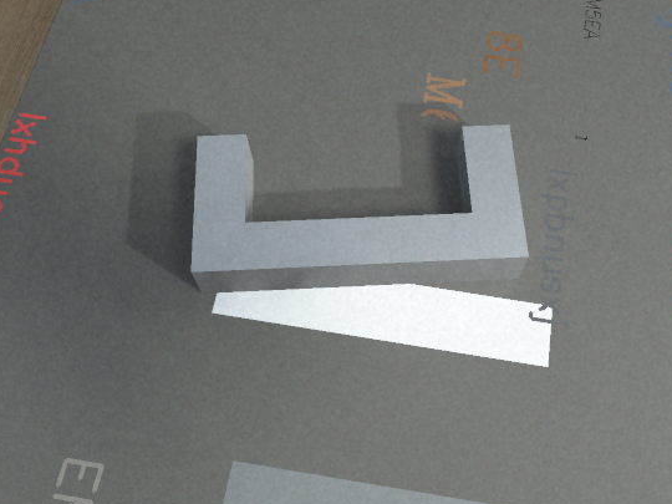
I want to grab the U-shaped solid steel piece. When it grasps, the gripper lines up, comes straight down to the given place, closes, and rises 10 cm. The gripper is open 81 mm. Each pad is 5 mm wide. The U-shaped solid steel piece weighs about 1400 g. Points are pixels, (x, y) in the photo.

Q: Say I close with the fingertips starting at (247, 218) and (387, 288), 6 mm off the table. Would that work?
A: No.
